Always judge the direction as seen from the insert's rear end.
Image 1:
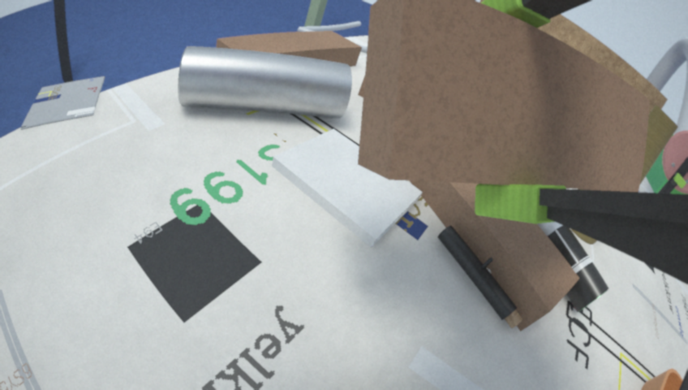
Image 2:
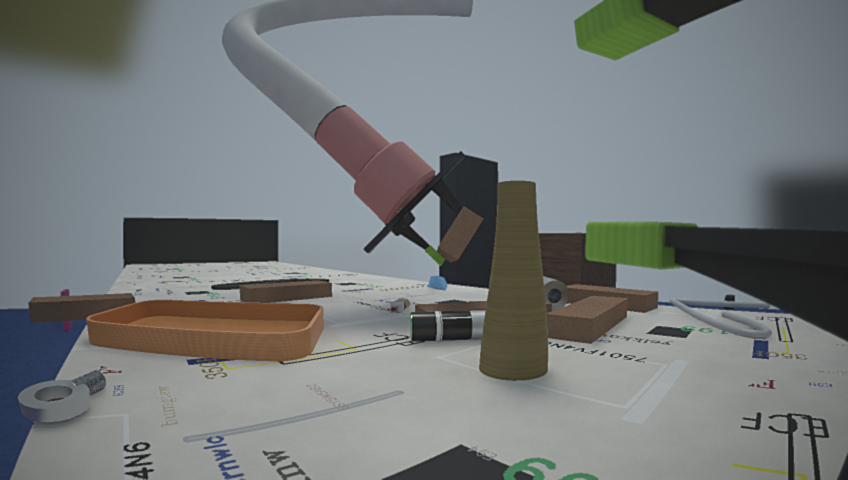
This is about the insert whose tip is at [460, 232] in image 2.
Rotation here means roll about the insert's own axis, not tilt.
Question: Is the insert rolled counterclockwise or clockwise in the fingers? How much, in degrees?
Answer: 12° clockwise
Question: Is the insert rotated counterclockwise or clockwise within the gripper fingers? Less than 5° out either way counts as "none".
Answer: Clockwise
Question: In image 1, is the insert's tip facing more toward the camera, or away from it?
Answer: Away
